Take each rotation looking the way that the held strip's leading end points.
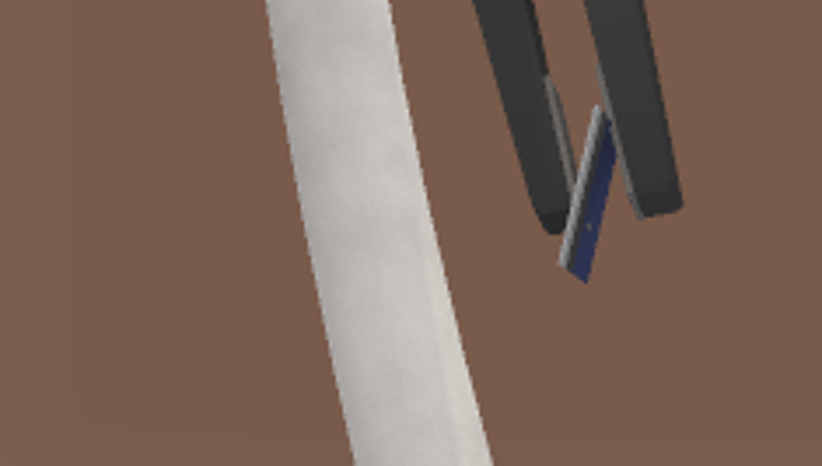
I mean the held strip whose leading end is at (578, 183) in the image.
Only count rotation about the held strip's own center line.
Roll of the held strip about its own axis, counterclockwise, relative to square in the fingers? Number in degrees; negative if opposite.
28
